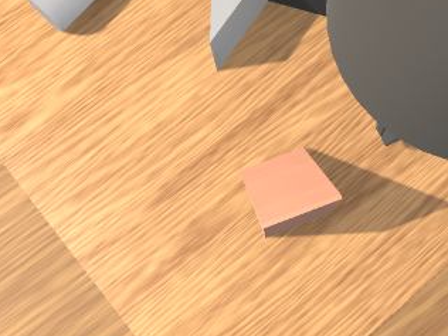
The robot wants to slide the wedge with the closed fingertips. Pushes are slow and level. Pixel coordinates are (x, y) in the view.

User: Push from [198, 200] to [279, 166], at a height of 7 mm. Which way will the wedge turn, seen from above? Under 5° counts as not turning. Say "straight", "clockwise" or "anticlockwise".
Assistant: clockwise
